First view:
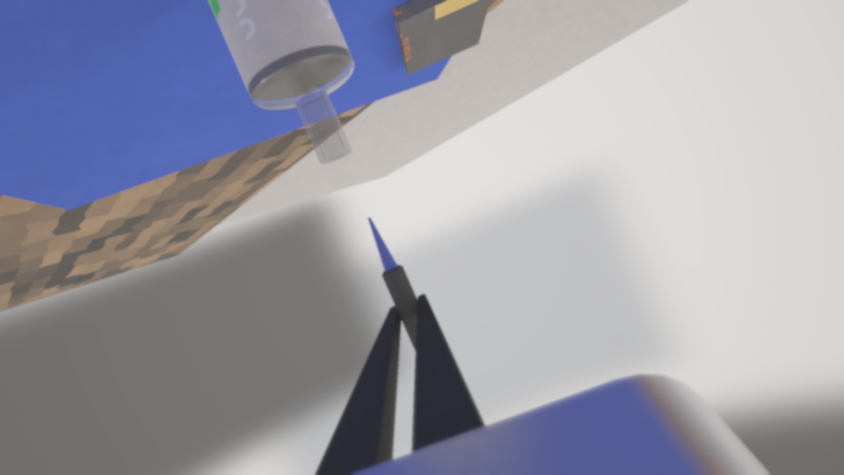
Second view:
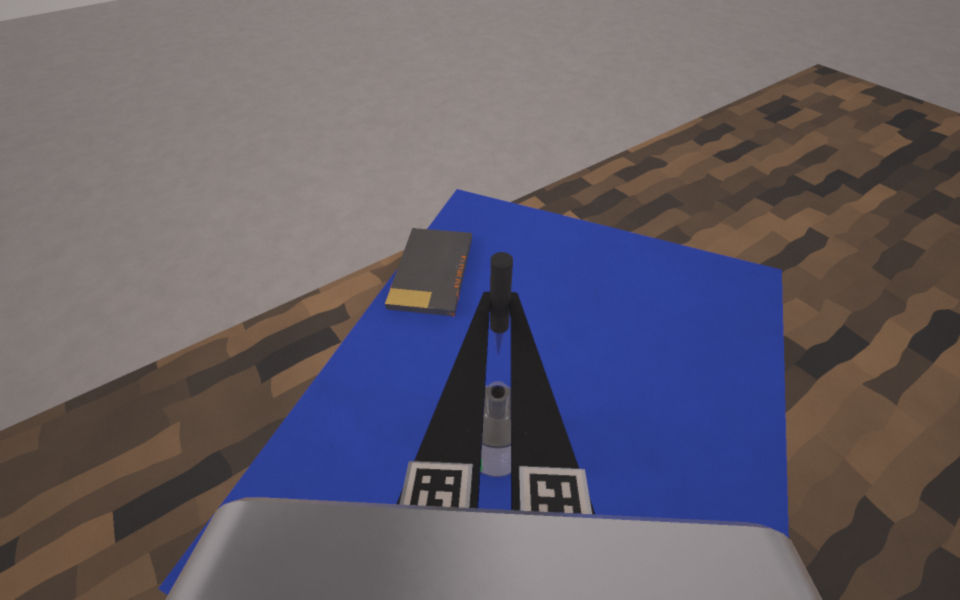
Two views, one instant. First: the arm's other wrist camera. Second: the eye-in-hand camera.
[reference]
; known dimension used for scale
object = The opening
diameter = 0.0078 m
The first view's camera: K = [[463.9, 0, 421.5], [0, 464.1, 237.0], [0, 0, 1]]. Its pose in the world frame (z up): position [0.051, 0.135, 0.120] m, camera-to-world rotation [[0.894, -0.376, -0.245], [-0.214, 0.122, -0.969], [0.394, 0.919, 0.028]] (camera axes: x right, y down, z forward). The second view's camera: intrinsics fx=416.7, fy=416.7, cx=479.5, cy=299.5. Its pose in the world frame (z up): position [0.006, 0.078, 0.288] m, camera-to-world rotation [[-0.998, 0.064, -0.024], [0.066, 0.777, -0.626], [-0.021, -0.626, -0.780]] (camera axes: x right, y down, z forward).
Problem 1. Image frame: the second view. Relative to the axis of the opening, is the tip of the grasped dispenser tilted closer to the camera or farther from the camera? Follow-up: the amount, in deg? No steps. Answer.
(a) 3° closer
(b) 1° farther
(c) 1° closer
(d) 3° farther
a
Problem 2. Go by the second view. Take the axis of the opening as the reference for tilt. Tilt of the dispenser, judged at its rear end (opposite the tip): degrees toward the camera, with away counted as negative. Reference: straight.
-3°
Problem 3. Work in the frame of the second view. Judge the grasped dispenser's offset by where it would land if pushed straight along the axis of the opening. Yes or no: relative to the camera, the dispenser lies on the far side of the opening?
Yes
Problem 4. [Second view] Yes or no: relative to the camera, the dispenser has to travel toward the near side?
Yes
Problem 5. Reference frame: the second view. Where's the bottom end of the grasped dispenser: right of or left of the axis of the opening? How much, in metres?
0.000 m
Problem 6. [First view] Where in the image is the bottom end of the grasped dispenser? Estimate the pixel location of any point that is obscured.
(368, 217)
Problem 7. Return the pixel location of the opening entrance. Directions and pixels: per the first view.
(336, 156)
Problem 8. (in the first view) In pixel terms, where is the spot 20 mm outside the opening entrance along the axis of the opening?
(358, 208)
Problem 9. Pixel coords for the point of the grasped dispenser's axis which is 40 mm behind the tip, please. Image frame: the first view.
(411, 313)
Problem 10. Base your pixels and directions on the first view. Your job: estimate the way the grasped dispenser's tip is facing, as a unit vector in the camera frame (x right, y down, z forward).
[-0.39, -0.92, -0.09]
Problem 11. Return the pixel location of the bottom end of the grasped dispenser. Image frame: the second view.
(498, 353)
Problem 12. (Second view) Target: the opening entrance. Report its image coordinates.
(497, 391)
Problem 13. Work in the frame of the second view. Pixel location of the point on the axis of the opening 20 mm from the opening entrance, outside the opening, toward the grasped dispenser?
(498, 372)
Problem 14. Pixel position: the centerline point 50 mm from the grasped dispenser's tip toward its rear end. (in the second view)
(500, 282)
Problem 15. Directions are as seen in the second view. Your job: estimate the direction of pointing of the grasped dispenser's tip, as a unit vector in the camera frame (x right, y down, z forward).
[0.01, 0.67, 0.74]
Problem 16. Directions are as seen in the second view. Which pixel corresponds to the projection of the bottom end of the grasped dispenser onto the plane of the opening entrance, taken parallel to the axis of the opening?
(497, 376)
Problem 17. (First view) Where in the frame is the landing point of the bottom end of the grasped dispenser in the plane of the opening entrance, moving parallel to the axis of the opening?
(343, 158)
